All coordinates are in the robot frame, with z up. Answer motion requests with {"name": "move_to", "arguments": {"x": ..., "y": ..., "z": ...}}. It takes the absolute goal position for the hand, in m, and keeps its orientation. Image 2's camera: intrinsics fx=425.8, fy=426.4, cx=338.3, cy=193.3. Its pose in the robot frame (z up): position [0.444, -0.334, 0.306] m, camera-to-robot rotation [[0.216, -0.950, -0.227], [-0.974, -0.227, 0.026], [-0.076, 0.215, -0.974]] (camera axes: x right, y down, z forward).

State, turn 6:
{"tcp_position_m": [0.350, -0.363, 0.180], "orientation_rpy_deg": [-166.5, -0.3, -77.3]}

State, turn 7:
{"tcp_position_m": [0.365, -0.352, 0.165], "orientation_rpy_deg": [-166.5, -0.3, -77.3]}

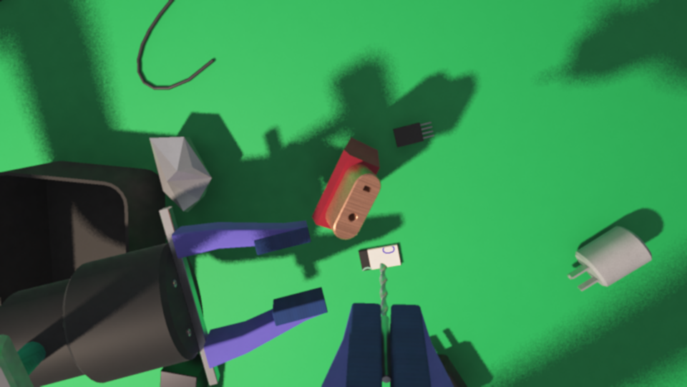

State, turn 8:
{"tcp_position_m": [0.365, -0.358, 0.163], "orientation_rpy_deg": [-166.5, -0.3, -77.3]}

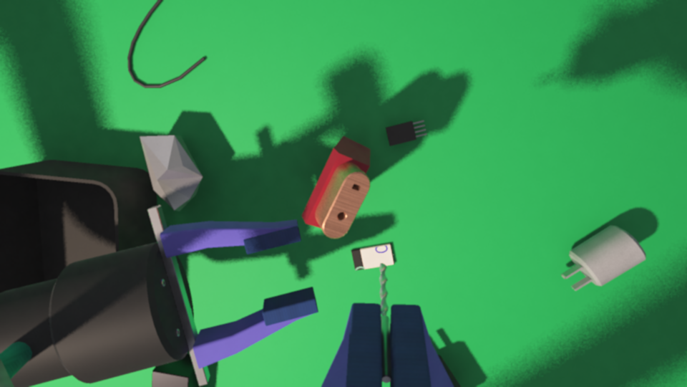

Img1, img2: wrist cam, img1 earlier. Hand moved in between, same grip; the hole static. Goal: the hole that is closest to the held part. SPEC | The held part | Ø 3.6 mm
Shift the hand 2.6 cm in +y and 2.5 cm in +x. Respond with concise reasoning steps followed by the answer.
Now at [0.365, -0.358, 0.163]
Move by [0.025, 0.026, 0.000]
x: 0.365 + 0.025 = 0.390
y: -0.358 + 0.026 = -0.332
z: 0.163 + 0.000 = 0.163
Final answer: {"name": "move_to", "arguments": {"x": 0.390, "y": -0.332, "z": 0.163}}
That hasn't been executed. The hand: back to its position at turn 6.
{"name": "move_to", "arguments": {"x": 0.350, "y": -0.363, "z": 0.180}}
